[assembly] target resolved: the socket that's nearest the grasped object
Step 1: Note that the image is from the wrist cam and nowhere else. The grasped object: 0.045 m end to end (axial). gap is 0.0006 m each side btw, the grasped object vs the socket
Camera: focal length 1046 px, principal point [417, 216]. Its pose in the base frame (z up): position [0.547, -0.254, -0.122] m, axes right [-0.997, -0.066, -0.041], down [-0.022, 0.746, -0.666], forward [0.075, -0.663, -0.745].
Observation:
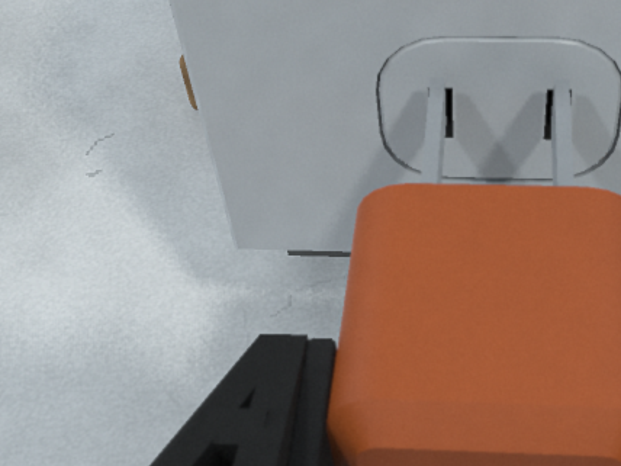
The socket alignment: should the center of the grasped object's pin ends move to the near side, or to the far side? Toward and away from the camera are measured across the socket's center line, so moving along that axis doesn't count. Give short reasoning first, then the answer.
Tip at [498, 99], socket at [498, 114]
Gap along the axis ≈ 2.2 mm
Pushed straight in, it lands at [499, 85]
Its miss has a component of 29.3 px to the near side
Scale that way ≈ 6.95 px/mm
Offset = 29.3 / 6.95 = 4.2 mm
Final answer: far side
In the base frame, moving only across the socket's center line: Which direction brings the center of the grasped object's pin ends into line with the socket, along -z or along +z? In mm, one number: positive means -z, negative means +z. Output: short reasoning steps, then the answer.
Move right ≈ 0.0 mm, along [-1.00, 0.00, 0.00]
Move to the far side ≈ 4.2 mm, along [0.00, 0.00, -1.00]
z: 0.0 × 0.0 + 4.2 × -1.0 = -4.2 mm
Final answer: 4.2
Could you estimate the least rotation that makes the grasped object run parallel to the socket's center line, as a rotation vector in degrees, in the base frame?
[0, 0, 0]
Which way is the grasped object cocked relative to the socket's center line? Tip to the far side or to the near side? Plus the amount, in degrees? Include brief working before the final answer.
Tip at [498, 99]
30 mm back along its center line: [493, 334]
If it were straight, that would be at [493, 334]
The difference has a component of 0.5 px to the far side
At about 6.78 px/mm, that's 0.5 / 6.78 = 0.1 mm
Its back end leans asin(0.1 / 30) = 0° that way
Final answer: 0 degrees
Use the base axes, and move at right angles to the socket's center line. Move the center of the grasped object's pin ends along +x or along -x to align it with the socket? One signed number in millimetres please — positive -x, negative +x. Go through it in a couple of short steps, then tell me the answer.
Move right ≈ 0.0 mm, along [-1.00, 0.00, 0.00]
Move to the far side ≈ 4.2 mm, along [0.00, 0.00, -1.00]
x: 0.0 × -1.0 + 4.2 × 0.0 = 0.0 mm
Final answer: 0.0
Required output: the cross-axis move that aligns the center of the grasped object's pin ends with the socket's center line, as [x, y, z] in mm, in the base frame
[0.0, 0.0, -4.2]
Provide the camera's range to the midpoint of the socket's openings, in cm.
11.5 cm
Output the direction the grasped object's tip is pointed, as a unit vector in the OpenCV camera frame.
[0.07, -0.75, 0.66]
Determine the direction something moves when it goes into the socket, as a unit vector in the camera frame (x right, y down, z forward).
[0.07, -0.75, 0.66]
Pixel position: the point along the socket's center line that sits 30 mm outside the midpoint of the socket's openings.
[493, 341]
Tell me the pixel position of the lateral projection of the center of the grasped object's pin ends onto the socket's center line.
[498, 128]
